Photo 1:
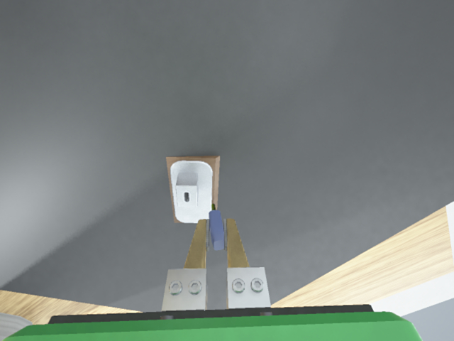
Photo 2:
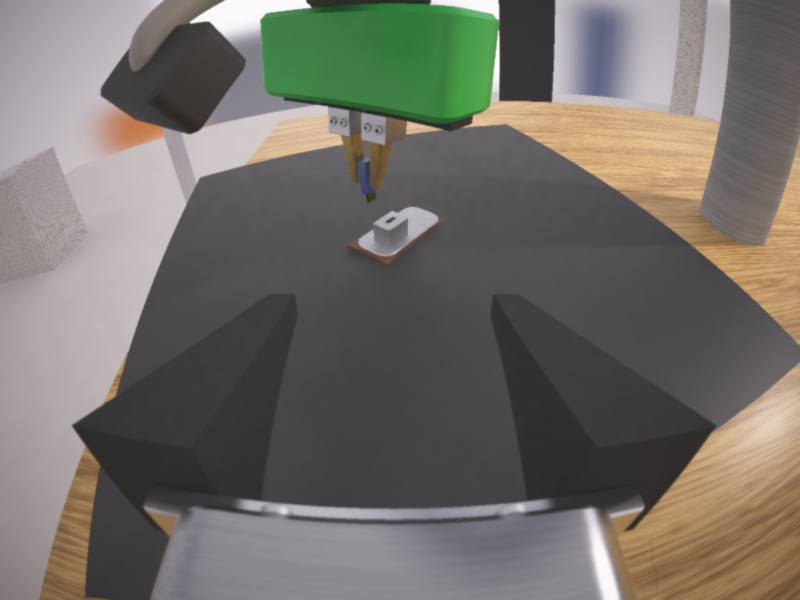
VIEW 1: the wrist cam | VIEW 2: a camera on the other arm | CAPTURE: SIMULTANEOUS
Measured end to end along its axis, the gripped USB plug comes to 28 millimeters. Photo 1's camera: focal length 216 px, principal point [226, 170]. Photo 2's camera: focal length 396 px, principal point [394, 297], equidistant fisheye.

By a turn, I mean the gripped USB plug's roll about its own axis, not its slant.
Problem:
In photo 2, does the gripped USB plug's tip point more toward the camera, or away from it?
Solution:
away
